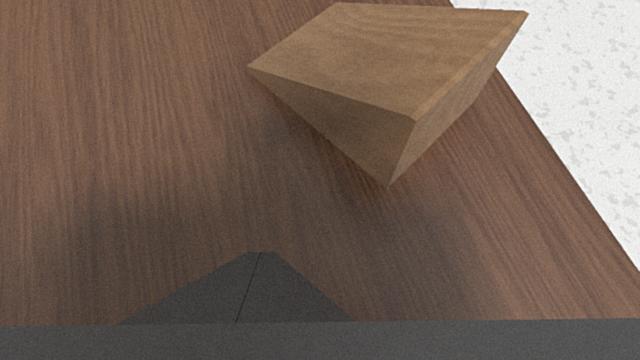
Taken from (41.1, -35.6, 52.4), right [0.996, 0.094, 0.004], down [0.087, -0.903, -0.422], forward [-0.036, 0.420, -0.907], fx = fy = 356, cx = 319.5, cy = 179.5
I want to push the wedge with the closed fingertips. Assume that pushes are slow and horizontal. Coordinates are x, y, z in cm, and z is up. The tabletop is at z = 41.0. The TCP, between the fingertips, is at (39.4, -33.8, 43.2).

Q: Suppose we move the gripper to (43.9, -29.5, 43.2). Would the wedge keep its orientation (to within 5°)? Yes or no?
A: No
